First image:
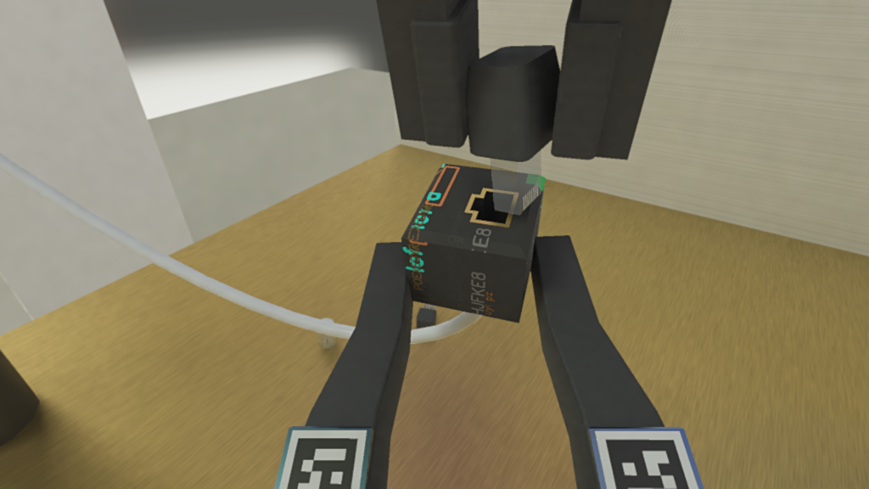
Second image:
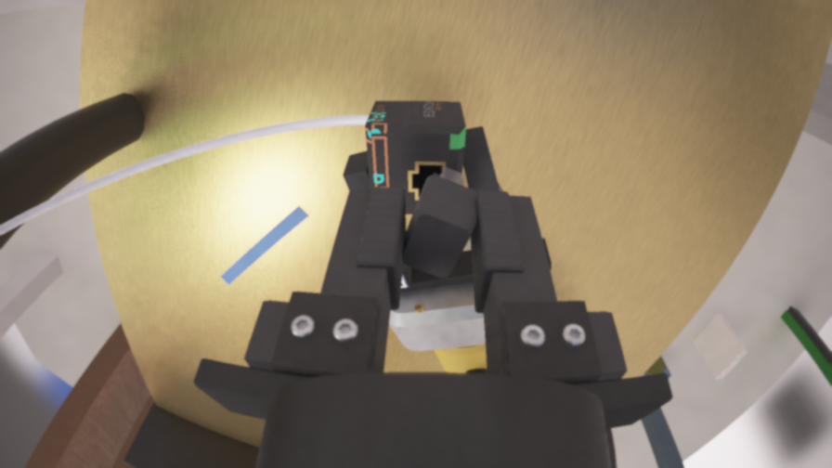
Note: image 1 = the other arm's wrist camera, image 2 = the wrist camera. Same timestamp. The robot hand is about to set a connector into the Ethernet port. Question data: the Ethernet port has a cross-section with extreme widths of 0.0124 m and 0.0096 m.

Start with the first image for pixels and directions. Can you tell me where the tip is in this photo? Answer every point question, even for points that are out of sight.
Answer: (518, 201)
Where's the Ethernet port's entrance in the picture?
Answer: (495, 206)
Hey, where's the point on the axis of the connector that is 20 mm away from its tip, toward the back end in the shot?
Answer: (514, 122)
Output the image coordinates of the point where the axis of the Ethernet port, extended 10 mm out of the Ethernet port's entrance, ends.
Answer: (497, 172)
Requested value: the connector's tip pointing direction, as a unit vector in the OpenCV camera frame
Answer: [0.15, 0.81, 0.56]
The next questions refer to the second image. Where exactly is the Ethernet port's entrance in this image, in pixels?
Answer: (430, 181)
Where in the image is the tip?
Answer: (447, 185)
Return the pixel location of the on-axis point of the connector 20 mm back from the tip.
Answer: (440, 218)
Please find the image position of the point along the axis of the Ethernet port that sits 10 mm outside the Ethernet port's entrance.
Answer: (429, 199)
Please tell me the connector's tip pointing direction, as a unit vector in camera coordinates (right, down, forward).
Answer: [0.17, -0.55, 0.82]
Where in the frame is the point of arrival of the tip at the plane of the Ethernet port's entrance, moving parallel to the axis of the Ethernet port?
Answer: (447, 181)
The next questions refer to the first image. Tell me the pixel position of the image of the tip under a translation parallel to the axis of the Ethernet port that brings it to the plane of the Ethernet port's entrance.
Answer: (517, 209)
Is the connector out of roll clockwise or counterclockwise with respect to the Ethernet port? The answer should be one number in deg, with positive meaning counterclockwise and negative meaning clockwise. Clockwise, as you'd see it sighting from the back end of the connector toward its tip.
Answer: -18
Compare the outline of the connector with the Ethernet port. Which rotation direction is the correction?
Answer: Counterclockwise
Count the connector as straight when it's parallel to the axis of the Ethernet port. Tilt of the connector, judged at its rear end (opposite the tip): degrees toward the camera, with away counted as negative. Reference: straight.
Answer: -7°
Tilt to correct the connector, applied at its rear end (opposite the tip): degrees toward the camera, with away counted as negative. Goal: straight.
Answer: 7°
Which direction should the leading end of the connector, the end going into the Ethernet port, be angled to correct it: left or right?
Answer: left
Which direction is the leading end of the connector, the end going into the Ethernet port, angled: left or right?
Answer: right
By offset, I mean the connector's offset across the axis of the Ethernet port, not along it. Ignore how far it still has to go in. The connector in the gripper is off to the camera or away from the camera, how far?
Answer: To the camera, 0.6 mm.
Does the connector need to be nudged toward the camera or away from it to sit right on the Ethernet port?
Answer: Away from it
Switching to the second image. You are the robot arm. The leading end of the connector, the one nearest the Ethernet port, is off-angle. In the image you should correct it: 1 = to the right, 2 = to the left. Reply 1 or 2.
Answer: 2
